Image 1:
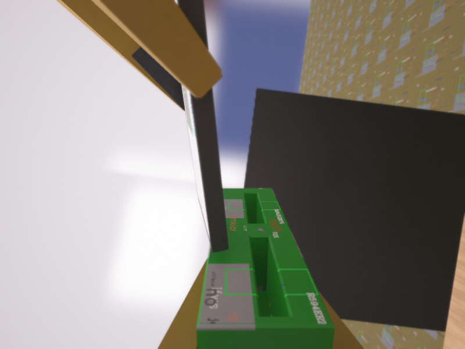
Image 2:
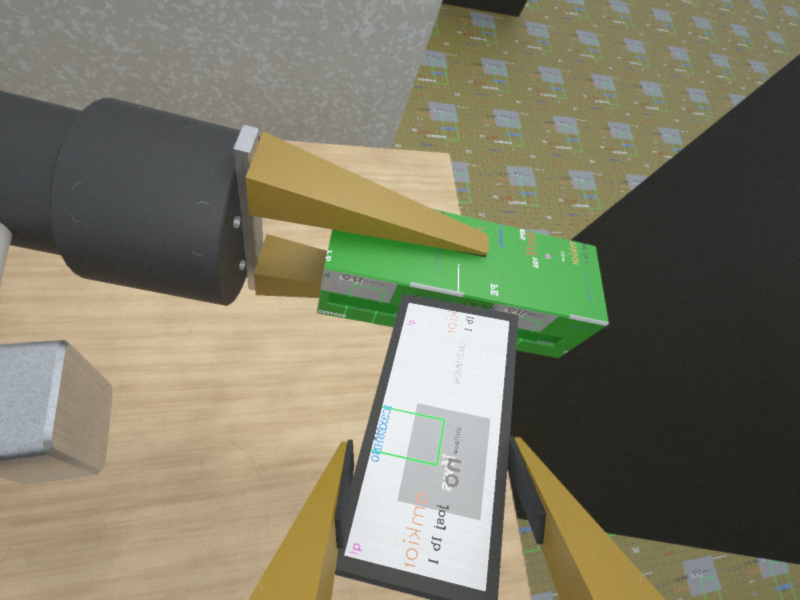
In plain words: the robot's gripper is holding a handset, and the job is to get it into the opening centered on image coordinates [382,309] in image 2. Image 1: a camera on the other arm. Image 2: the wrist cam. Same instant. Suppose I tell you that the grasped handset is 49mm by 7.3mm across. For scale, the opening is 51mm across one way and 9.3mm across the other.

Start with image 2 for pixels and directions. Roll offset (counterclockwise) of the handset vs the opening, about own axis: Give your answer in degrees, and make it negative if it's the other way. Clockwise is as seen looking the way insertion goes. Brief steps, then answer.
Across its tip, its midline runs from x=405, y=297 to x=514, y=317
Matched to the opening, that would run from x=406, y=290 to x=509, y=324
So it's rolled about 14° counterclockwise
Answer: 14

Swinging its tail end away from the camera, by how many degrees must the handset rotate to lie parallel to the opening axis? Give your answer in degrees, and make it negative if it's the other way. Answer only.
6

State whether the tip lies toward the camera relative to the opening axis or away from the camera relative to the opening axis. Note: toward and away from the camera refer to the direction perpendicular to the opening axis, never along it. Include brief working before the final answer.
Image 2: tip at x=458, y=307, opening at x=382, y=309
Image 1: tip at x=211, y=221, opening at x=265, y=266
Let g be the gap along the axis, d the offset away from image 2's camera, and s the offset to the right in image 2
s ≈ 34.0 mm
In image 2 it looks -4.4 mm out along the axis: 0.88 g + 0.48 d - 0.04 s = -4.4
In image 1 it looks -28.8 mm across the axis (right is positive): 0.93 d - 0.38 s = -28.8
Solving: g = 5.9 mm, d = -17.1 mm
Answer: toward

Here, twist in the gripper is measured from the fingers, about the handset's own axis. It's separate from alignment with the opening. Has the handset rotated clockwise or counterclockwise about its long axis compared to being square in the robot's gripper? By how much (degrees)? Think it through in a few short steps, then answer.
Across its tip, its midline runs from x=405, y=297 to x=514, y=317
Square in the fingers, that would run from x=405, y=298 to x=514, y=317
So it's rolled about 1° clockwise
Answer: clockwise, 1°
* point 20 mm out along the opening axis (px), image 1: x=267, y=222
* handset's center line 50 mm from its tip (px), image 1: x=198, y=126
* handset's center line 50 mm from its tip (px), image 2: x=440, y=417
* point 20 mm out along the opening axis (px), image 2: x=377, y=348
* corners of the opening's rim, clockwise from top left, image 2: x=329, y=293, x=437, y=314, x=431, y=323, x=327, y=303
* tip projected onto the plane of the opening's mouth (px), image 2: x=459, y=295
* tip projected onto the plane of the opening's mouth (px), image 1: x=211, y=232
